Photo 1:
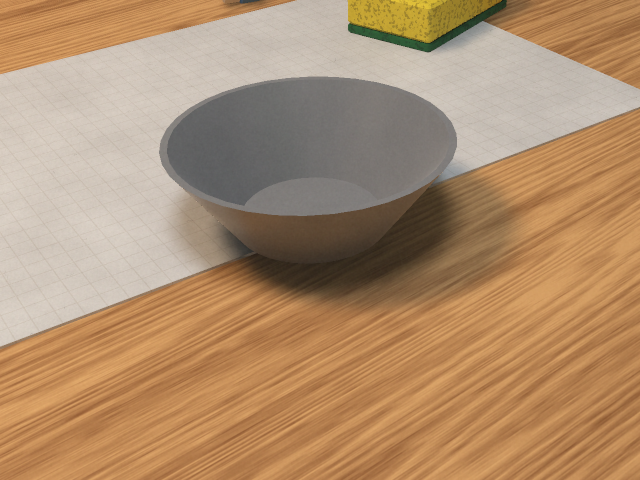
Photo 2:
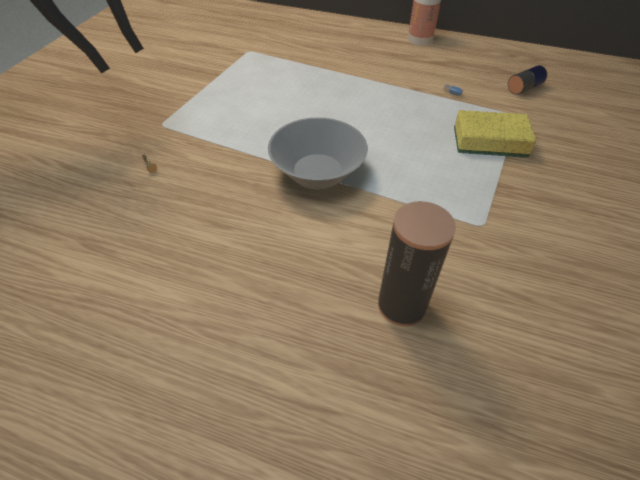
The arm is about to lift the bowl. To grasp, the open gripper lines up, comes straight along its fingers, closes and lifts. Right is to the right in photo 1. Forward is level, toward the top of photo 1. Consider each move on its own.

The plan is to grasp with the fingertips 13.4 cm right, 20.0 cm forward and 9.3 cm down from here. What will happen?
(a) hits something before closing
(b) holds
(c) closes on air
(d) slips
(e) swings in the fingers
a

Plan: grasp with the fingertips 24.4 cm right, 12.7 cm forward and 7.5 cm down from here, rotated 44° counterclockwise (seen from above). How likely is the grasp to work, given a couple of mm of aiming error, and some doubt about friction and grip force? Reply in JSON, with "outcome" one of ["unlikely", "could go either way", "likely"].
{"outcome": "unlikely"}
